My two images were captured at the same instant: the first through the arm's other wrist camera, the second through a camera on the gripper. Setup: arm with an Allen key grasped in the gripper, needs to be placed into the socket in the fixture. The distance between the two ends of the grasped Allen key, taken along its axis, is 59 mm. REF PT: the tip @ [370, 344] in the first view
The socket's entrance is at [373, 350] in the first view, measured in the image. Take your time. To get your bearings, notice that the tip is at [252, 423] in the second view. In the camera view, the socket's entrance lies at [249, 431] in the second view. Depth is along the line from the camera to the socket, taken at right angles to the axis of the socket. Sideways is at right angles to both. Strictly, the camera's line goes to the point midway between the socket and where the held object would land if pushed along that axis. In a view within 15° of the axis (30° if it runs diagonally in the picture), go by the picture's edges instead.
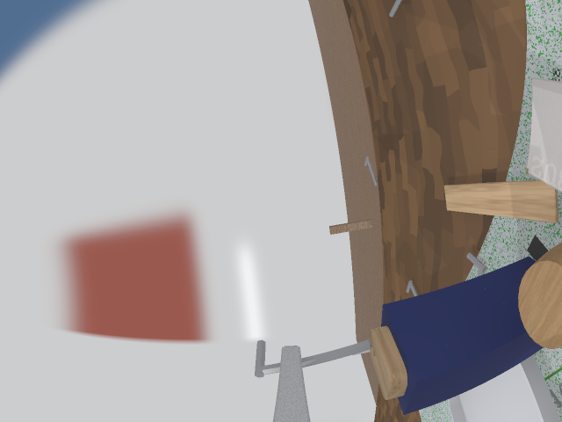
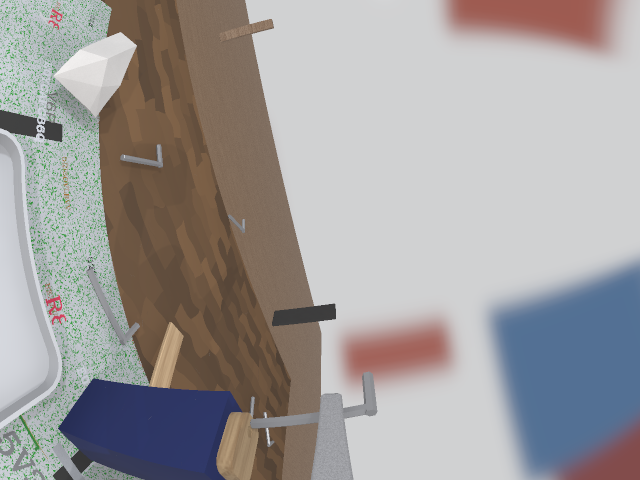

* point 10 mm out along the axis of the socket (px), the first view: [352, 355]
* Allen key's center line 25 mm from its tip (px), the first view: [320, 358]
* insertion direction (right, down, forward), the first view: [0.99, -0.16, -0.06]
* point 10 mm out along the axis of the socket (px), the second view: [270, 432]
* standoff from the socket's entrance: 0.5 mm
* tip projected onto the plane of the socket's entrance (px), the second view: [251, 423]
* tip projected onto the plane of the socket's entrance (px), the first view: [371, 343]

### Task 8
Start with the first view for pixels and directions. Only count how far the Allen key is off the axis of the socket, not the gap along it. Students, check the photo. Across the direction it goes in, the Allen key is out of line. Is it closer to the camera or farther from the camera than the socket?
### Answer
Farther

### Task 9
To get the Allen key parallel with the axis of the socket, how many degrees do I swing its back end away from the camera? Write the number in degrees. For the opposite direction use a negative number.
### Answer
-7

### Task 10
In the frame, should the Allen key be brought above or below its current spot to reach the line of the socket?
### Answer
Below

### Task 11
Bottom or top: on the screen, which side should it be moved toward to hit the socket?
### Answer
bottom

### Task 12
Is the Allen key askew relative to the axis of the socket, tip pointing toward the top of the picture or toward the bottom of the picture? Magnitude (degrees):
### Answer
up, 6 deg

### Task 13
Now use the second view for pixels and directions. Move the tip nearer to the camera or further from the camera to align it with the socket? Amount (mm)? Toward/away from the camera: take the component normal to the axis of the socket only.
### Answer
nearer, 2.3 mm

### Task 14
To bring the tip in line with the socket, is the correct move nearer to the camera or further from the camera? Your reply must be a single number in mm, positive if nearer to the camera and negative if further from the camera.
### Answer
2.3

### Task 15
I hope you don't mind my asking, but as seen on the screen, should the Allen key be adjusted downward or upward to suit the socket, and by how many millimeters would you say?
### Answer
Downward, 4.0 mm

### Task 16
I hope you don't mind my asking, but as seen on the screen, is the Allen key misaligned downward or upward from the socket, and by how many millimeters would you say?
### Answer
Upward, 4.0 mm
